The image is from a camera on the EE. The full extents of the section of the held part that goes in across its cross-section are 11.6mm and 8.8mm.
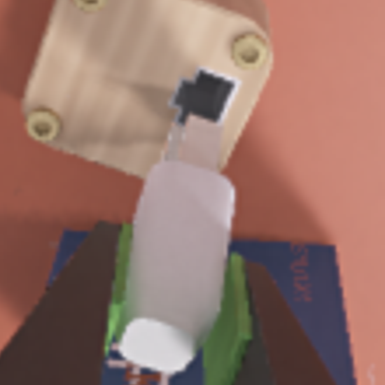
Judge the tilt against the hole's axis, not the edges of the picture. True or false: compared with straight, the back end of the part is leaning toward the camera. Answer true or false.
false

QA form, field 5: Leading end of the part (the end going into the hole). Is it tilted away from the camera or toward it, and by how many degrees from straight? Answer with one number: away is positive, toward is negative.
-4°

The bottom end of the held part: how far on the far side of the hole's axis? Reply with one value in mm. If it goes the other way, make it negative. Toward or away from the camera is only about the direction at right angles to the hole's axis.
4.5

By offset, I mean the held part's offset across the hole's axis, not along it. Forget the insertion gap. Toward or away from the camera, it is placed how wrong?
Too far away from the camera
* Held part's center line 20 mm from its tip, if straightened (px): [191, 210]
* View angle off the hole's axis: 30 degrees

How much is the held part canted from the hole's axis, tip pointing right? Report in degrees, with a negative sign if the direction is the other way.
4

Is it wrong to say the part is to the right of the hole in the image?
Yes

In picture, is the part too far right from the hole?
No
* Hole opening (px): [206, 102]
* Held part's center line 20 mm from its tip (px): [182, 216]
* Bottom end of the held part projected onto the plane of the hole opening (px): [199, 121]
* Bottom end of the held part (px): [197, 143]
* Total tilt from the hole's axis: 5 degrees
